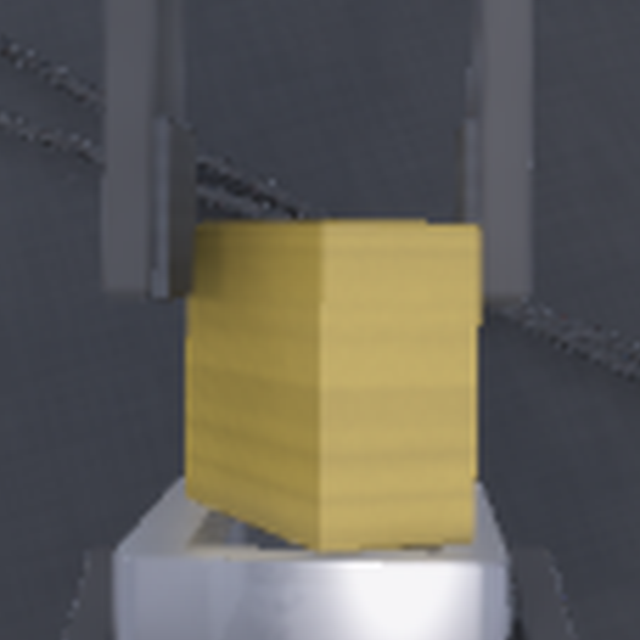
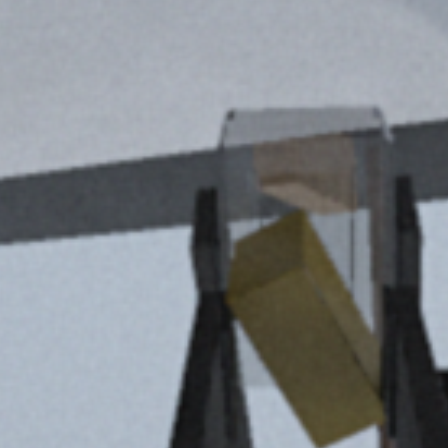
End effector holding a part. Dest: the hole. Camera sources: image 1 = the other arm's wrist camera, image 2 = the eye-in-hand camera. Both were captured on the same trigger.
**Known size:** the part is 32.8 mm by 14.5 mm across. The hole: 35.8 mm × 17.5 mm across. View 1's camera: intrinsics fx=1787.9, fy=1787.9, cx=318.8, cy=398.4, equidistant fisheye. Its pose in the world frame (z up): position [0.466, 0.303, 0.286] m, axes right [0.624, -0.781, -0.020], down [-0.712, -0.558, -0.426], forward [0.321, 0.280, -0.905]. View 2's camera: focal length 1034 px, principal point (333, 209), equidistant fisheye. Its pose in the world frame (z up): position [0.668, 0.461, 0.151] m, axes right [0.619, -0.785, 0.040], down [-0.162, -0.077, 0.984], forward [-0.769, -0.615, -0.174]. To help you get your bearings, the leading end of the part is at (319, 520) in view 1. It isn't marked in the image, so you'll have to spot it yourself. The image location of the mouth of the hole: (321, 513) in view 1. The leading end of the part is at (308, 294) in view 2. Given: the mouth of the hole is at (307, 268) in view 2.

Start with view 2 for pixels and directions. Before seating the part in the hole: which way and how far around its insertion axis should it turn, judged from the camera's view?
clockwise 25.9°
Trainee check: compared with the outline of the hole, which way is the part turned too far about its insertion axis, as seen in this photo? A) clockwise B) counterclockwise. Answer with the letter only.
B
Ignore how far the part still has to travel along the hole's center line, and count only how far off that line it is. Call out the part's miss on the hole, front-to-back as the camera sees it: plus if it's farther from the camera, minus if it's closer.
+5 mm
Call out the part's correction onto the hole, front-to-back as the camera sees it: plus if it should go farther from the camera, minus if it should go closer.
-5 mm
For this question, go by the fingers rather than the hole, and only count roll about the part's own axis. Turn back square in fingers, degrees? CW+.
+25.9°
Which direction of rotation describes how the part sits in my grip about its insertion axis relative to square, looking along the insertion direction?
Counterclockwise
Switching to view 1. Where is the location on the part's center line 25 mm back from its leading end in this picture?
(322, 248)
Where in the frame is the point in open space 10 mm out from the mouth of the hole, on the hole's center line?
(322, 409)
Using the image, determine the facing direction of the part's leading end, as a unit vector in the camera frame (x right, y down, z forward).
[-0.01, 1.00, 0.09]
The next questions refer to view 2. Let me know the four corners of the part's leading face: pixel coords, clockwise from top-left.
(234, 240), (303, 206), (380, 346), (314, 376)
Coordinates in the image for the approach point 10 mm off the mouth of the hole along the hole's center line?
(308, 290)
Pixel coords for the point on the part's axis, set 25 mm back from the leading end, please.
(310, 356)
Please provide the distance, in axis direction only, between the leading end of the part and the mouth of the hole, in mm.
0 mm
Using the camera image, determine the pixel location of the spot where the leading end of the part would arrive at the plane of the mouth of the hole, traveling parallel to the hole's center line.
(308, 294)
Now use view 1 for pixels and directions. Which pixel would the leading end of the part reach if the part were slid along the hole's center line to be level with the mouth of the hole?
(319, 522)
